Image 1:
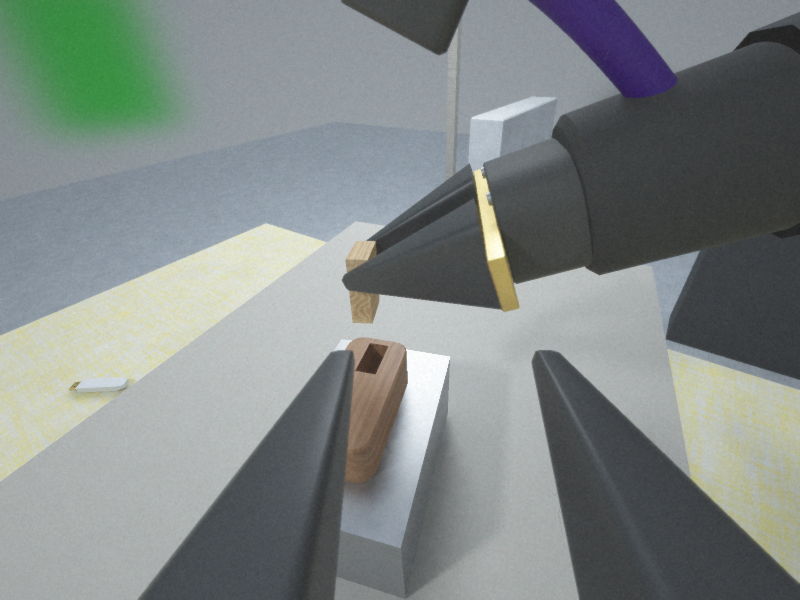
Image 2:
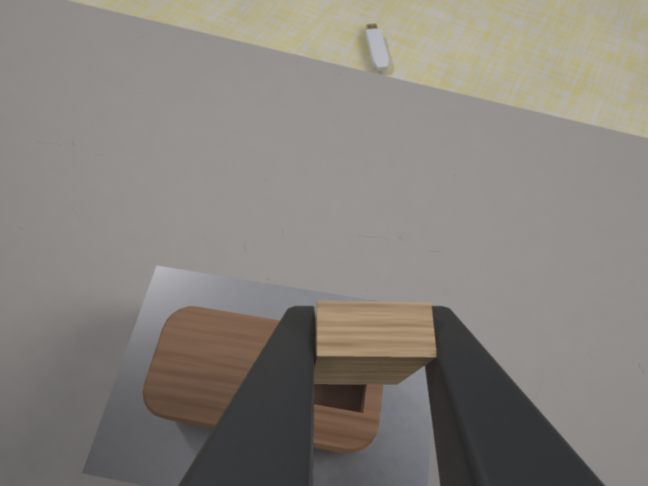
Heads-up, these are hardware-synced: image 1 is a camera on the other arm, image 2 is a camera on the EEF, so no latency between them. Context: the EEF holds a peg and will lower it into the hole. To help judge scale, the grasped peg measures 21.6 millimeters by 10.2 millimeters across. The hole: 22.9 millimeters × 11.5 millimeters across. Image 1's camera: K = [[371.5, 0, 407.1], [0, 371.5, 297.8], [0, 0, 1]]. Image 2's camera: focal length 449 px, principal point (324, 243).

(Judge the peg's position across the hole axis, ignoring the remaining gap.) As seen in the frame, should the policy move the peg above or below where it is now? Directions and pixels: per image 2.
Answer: Below
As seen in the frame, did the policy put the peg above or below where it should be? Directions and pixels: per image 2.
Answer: Above
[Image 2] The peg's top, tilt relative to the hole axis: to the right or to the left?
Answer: right
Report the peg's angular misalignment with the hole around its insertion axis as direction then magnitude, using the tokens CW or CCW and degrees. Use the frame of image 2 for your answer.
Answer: CCW 10
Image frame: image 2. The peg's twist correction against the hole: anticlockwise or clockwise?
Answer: The twist correction is clockwise.
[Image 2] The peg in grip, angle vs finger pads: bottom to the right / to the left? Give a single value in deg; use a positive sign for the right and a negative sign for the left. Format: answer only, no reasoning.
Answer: -3
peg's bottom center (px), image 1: (366, 311)
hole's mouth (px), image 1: (372, 357)
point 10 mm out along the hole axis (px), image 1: (370, 344)
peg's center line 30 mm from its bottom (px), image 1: (362, 259)
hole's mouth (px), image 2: (328, 386)
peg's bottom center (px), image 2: (354, 363)
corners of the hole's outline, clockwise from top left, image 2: (295, 361), (368, 374), (363, 413), (288, 399)
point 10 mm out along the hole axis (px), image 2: (329, 381)
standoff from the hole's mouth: 27.3 mm
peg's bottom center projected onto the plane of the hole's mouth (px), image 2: (348, 380)
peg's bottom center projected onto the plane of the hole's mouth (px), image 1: (371, 350)
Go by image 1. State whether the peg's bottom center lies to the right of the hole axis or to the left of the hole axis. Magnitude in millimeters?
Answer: left, 0.2 mm
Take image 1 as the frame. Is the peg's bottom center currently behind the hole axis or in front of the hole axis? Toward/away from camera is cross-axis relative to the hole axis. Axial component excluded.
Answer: behind
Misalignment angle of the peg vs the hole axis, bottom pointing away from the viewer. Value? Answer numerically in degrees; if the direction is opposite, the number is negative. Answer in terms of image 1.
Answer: -3
